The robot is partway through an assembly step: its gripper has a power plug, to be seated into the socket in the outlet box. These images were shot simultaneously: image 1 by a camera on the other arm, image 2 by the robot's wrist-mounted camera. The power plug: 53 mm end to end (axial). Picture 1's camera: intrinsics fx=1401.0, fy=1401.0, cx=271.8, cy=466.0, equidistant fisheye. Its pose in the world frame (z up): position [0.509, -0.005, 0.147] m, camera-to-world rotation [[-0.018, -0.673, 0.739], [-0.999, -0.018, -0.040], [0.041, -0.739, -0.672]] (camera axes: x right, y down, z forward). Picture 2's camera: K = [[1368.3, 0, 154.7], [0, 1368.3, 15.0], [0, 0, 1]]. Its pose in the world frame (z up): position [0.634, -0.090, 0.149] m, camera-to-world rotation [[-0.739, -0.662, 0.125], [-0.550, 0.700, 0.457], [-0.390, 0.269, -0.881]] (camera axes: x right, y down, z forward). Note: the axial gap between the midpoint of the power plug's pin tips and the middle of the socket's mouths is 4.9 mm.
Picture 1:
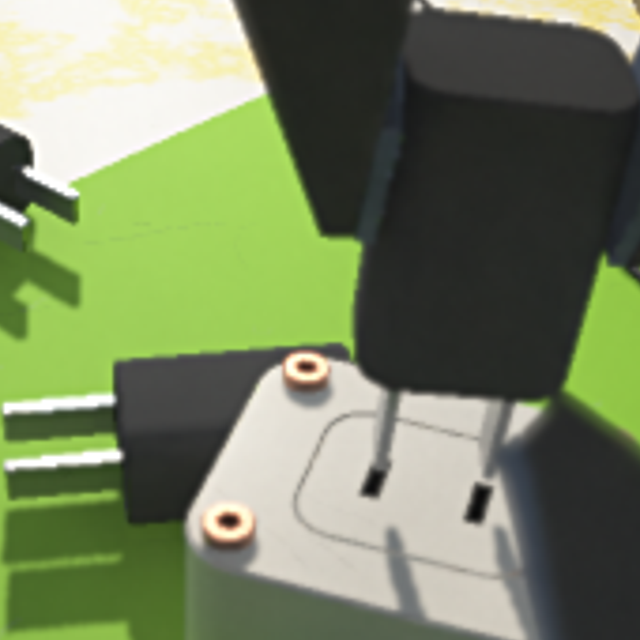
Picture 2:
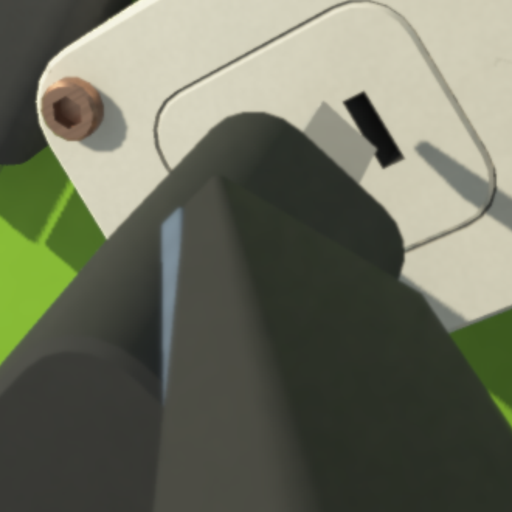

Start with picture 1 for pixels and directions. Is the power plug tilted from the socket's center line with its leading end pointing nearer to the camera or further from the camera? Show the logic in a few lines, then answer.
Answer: If it were straight, the power plug would be seen about 49° from end-on
It's seen about 46° from end-on
Its rear end leans 49 - 46 = 3° nearer to the camera, so its leading end points further from the camera
So: Further
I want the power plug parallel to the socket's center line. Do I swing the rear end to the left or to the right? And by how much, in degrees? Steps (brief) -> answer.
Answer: Leading end at (432, 458)
50 mm back along its center line: (512, 85)
If it were straight, that would be at (489, 70)
The difference has a component of 24.5 px to the right
At about 10.48 px/mm, that's 24.5 / 10.48 = 2.3 mm
Its rear end leans asin(2.3 / 50) = 3° that way, so its leading end points to the left
So: 3° left
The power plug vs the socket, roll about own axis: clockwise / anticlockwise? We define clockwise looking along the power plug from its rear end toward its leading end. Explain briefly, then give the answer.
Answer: Across its leading end, its midline runs from (372, 453) to (492, 462)
Matched to the socket, that would run from (374, 441) to (490, 475)
So it's rolled about 17° anticlockwise
So: Anticlockwise
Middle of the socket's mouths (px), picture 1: (427, 490)
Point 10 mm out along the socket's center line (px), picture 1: (437, 427)
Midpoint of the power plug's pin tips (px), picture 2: (299, 174)
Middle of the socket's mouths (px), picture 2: (316, 157)
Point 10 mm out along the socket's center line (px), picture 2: (283, 199)
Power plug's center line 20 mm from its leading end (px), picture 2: (238, 273)
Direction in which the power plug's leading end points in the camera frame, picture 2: [0.33, -0.28, 0.90]
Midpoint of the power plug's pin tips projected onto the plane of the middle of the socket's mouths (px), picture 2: (315, 154)
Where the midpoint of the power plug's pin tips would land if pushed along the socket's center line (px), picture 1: (427, 488)
